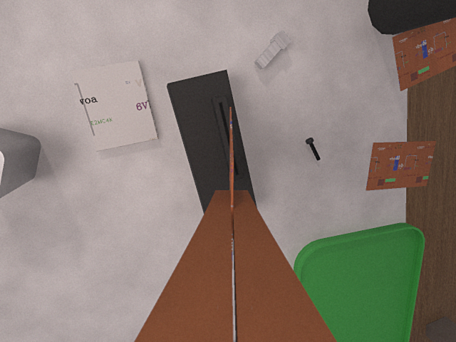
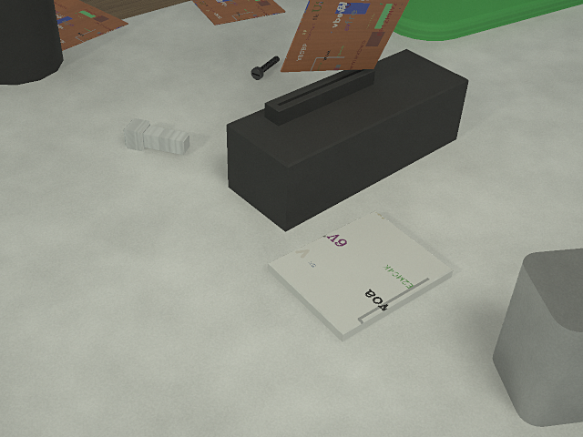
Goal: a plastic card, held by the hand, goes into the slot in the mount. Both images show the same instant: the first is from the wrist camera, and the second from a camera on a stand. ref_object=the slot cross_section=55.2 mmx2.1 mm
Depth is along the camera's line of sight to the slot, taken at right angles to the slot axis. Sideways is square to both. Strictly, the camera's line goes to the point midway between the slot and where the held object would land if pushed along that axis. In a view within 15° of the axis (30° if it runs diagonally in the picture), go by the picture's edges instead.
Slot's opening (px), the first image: [229, 140]
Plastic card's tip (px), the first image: [230, 145]
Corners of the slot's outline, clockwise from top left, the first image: [219, 103], [222, 103], [238, 174], [236, 174]
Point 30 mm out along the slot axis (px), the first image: [241, 147]
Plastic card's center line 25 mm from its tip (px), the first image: [230, 160]
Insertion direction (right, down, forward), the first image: [-0.24, -0.25, 0.94]
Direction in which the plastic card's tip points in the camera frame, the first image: [0.00, -0.46, 0.89]
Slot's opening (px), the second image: [322, 85]
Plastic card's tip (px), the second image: [328, 70]
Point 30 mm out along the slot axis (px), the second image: [326, 27]
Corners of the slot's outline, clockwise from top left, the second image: [277, 102], [360, 67], [363, 69], [280, 104]
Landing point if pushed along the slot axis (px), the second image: [327, 86]
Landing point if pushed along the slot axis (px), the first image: [227, 143]
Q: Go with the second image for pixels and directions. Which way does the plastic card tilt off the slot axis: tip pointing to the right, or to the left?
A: Left
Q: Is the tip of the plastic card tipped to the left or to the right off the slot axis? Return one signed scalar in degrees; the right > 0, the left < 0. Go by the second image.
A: -18
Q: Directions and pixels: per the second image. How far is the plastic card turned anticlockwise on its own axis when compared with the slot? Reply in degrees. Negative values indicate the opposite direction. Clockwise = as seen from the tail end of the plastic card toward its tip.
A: -12
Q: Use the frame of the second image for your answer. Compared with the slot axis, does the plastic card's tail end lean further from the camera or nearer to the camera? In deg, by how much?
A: 5° nearer
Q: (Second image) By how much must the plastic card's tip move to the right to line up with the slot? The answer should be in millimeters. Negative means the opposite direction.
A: -3
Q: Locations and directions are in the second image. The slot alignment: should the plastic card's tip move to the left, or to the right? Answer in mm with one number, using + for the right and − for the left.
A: -3
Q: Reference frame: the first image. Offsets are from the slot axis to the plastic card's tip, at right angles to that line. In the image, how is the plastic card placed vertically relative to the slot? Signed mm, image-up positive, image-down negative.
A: -3 mm
